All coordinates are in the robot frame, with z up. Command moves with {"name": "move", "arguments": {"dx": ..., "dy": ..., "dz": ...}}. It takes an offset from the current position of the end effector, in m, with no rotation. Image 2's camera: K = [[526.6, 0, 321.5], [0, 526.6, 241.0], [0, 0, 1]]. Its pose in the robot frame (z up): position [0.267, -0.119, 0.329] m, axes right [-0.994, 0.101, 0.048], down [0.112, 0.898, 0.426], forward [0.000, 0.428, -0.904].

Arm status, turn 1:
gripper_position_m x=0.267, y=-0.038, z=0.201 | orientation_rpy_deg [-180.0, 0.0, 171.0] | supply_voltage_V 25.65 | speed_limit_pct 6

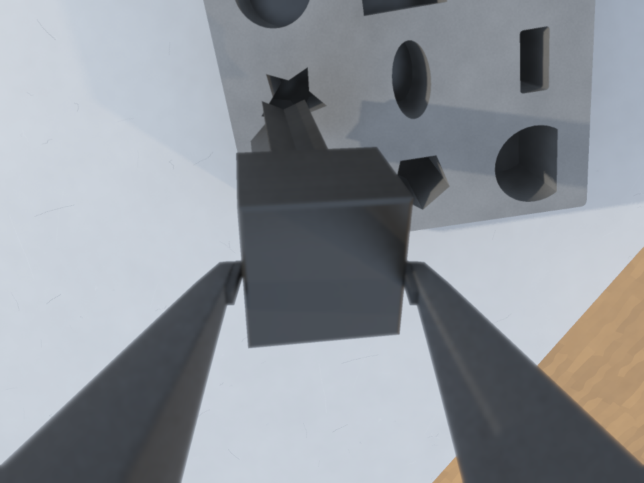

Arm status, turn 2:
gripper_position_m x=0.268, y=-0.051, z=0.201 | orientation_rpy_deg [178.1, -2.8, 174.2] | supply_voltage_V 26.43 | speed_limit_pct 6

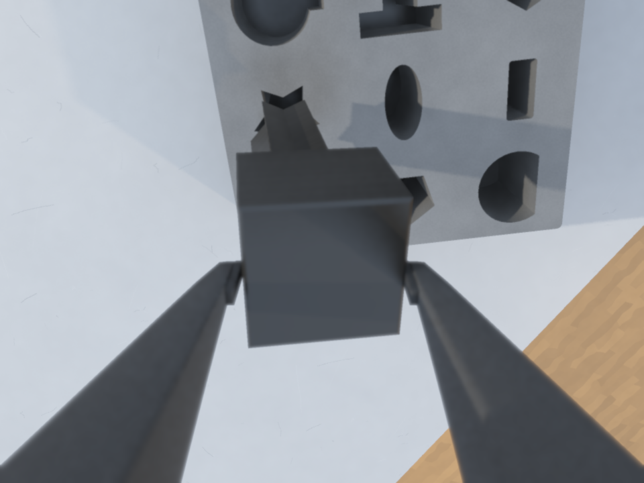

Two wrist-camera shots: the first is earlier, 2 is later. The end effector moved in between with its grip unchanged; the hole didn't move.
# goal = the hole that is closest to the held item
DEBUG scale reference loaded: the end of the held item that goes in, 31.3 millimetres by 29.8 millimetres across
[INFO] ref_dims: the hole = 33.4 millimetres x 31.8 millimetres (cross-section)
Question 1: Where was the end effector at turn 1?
x=0.267, y=-0.038, z=0.201
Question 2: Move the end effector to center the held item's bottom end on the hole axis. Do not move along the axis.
{"name": "move", "arguments": {"dx": -0.001, "dy": -0.001, "dz": 0.000}}
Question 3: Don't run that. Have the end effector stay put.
{"name": "move", "arguments": {"dx": 0.000, "dy": 0.000, "dz": 0.000}}
